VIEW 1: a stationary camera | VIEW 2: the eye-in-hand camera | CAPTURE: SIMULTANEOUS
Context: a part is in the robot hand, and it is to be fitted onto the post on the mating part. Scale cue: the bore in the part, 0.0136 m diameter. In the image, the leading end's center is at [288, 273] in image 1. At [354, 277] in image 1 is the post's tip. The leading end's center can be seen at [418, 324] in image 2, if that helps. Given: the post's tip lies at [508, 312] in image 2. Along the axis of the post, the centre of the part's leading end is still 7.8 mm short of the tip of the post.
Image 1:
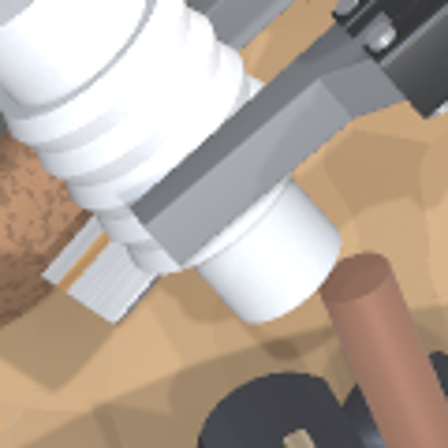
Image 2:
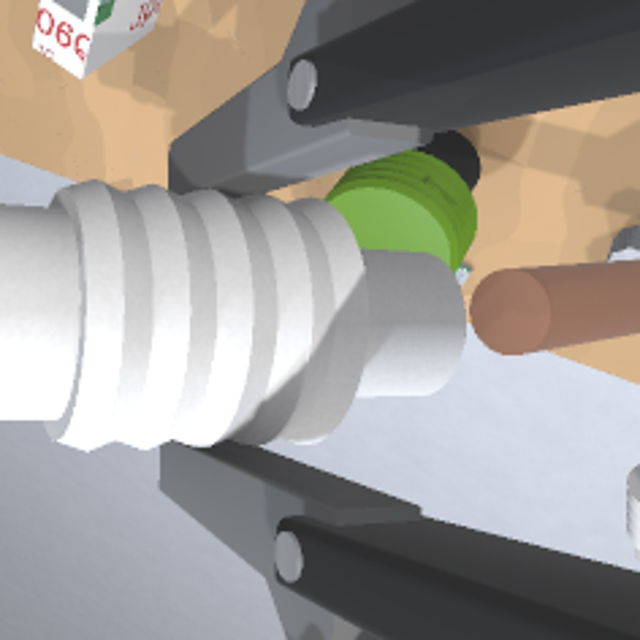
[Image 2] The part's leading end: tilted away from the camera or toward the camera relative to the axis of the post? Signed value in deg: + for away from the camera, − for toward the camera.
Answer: -14.9

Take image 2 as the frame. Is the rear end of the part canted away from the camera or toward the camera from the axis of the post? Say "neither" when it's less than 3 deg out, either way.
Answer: away

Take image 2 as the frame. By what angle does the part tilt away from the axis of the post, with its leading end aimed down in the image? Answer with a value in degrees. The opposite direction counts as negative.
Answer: 7.4

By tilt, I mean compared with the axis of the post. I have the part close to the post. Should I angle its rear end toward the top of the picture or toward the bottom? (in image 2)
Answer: Bottom

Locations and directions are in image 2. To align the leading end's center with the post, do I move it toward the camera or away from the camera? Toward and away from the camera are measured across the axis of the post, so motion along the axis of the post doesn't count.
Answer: toward

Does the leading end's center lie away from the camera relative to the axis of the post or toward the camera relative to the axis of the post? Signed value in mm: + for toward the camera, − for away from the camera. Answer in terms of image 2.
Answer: -10.2

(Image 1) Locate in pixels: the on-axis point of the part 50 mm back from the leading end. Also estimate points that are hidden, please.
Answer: [102, 69]

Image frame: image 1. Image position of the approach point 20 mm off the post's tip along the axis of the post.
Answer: [314, 184]

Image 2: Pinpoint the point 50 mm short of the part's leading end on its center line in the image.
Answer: [102, 315]

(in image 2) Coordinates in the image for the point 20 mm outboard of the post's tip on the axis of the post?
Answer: [422, 323]

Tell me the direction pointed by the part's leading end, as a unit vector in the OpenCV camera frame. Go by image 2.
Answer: [0.95, 0.03, 0.32]

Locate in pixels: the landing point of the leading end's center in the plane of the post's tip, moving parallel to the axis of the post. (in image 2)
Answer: [449, 320]

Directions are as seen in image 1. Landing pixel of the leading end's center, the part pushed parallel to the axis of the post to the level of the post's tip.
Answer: [304, 308]
